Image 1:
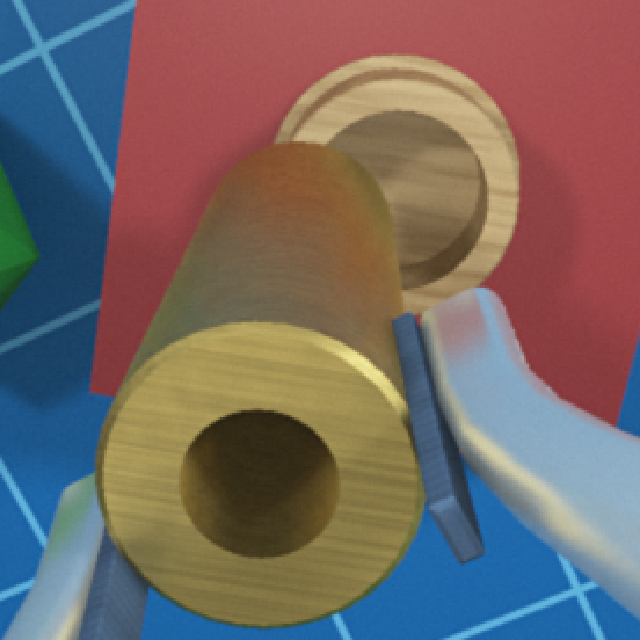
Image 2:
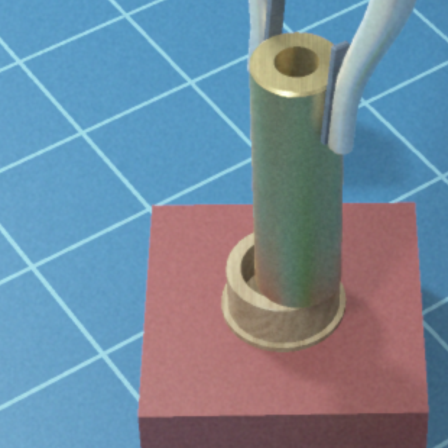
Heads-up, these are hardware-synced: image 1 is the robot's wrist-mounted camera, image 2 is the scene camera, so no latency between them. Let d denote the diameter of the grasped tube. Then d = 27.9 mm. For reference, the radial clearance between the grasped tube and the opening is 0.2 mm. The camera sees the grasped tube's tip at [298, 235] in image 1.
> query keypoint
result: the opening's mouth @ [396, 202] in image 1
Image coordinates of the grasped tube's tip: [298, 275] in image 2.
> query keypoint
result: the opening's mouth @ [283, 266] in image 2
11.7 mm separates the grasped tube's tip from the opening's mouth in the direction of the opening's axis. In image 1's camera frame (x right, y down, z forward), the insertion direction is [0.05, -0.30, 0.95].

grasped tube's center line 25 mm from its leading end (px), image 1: [291, 278]
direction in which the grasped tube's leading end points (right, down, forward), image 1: [0.05, -0.30, 0.95]
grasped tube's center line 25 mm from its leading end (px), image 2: [297, 221]
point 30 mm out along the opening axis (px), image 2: [282, 203]
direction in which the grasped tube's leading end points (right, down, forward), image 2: [-0.03, 0.75, 0.66]
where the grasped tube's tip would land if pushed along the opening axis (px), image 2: [298, 299]
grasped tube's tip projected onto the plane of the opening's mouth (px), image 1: [301, 218]
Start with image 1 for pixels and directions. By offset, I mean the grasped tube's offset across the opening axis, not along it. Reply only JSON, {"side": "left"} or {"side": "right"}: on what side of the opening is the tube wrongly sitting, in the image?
{"side": "left"}
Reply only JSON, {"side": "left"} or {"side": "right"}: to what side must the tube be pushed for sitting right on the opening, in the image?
{"side": "right"}
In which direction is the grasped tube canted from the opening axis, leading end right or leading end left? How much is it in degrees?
0°
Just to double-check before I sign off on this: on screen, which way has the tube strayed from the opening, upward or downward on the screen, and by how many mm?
Downward, 2.8 mm
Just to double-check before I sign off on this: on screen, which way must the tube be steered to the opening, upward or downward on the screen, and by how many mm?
Upward, 2.8 mm
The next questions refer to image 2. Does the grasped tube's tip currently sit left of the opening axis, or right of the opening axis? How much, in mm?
4.9 mm right
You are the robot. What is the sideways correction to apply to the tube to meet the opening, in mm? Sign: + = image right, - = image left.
-4.9 mm
